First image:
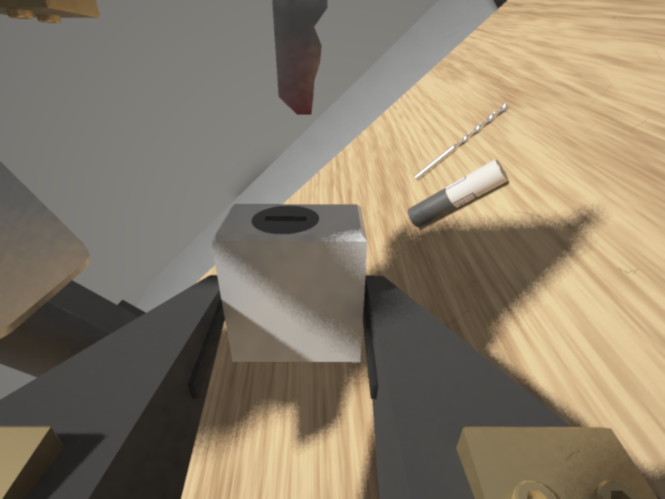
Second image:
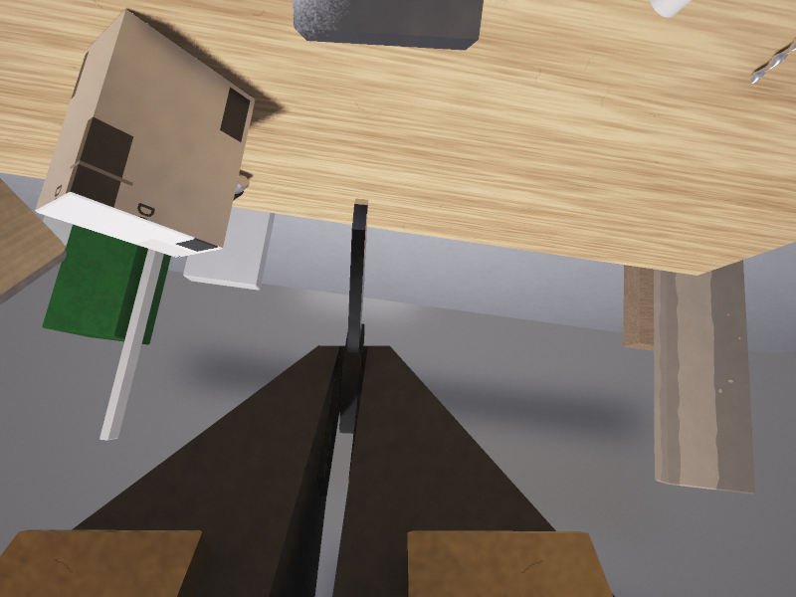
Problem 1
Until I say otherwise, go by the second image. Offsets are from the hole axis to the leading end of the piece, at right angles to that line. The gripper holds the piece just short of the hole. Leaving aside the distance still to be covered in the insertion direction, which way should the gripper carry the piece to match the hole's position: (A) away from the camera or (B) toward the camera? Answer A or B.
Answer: B
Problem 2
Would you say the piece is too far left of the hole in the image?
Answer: Yes
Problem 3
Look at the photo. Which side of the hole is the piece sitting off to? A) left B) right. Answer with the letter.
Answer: A
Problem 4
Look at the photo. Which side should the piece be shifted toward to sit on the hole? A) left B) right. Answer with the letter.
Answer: B
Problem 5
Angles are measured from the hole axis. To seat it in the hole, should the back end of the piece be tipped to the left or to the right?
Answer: right
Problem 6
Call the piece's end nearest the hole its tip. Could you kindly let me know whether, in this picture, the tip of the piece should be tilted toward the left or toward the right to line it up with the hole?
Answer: The tip should be tilted toward the left.
